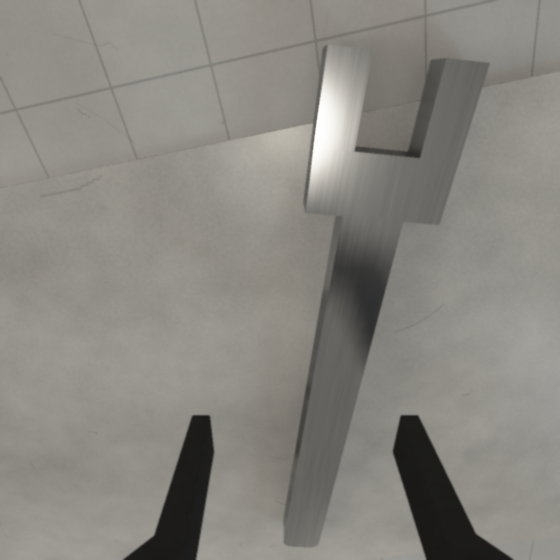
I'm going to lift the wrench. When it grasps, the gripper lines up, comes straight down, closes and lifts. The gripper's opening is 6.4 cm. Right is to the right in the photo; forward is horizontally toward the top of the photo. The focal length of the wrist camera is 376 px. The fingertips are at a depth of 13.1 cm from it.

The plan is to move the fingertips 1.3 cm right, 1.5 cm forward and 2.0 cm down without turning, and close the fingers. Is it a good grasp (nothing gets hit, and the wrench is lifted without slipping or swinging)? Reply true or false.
true
